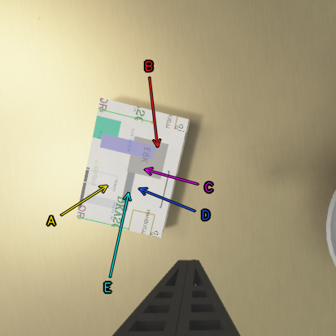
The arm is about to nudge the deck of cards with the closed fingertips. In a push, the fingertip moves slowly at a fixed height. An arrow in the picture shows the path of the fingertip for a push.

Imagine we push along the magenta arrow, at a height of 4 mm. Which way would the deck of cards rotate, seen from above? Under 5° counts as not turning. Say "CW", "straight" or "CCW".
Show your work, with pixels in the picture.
The push goes from (197, 184) to (145, 169).
In the picture, it goes mostly left.
The center of mass is at (134, 167).
The push's line passes through the center of mass.
Pushing left, through the center of mass, slides it with almost no turn.
Answer: straight
